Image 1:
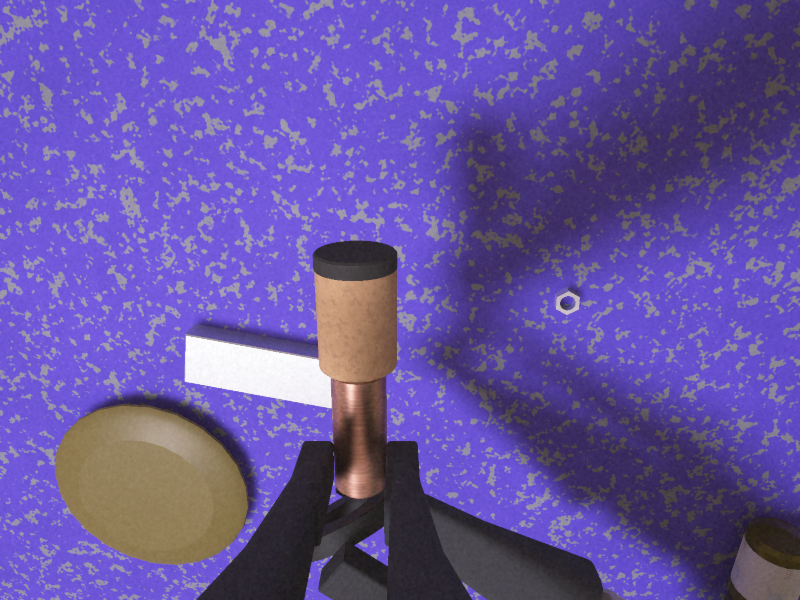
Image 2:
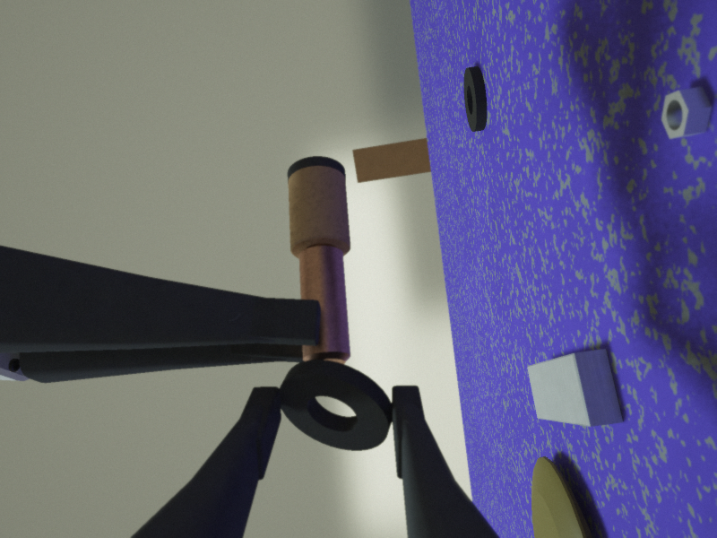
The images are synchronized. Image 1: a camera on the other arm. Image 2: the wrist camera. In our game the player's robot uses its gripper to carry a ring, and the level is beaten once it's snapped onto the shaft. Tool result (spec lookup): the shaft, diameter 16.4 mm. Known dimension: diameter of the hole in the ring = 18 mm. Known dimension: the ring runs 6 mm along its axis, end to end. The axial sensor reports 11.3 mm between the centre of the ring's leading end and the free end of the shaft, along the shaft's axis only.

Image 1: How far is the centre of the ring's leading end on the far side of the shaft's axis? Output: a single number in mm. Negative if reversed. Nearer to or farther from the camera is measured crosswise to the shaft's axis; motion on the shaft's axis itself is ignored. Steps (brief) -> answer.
Image 1: leading end at x=344, y=509, shaft at x=361, y=485
Image 2: leading end at x=338, y=399, shaft at x=327, y=363
Let g be the gap along the axis, d the offset away from image 1's camera, and s the offset to the right in image 1
s ≈ -5.6 mm
In image 1 it looks 6.9 mm out along the axis: 0.79 g - 0.61 d - 0.01 s = 6.9
In image 2 it looks 3.1 mm across the axis (right is positive): 1.0 d + 0.03 s = 3.1
Solving: g = 11.2 mm, d = 3.3 mm
Final answer: 3.3

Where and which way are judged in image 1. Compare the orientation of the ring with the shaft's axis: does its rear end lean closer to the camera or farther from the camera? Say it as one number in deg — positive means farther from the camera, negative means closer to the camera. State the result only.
-26
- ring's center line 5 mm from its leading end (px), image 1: x=351, y=523
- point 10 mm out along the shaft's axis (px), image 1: x=362, y=511
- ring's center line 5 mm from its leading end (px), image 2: x=333, y=410
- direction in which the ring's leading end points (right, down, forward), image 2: [0.31, -0.61, 0.73]
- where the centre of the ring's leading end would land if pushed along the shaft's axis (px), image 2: x=336, y=366
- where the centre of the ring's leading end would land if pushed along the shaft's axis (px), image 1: x=343, y=480
